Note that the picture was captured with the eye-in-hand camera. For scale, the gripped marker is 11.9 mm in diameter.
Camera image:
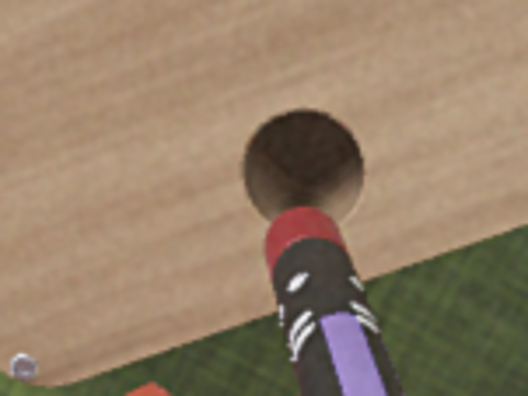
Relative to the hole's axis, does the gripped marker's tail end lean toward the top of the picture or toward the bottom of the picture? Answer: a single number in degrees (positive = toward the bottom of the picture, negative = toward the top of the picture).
2.2

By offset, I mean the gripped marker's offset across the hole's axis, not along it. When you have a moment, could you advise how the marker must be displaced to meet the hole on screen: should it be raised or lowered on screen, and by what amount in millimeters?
Raised, 5 mm

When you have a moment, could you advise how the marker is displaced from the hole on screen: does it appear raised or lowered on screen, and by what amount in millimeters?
Lowered, 5 mm

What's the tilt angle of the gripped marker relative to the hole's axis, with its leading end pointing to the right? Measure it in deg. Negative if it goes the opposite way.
-7.4

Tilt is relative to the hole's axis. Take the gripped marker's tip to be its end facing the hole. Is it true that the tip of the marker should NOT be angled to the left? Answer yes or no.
yes

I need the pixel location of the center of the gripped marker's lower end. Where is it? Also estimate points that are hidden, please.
[302, 244]

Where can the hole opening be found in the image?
[303, 174]

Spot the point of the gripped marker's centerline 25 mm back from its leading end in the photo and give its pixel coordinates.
[322, 305]

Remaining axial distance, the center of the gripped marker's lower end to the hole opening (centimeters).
Hard to tell from nearly end-on: roughly 1.4 to 4.1 cm. A side view would help.

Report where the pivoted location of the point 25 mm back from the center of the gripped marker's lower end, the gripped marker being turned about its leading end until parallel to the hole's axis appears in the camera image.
[298, 298]

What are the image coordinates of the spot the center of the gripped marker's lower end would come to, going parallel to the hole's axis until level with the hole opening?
[305, 206]

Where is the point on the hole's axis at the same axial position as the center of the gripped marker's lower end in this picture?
[300, 209]
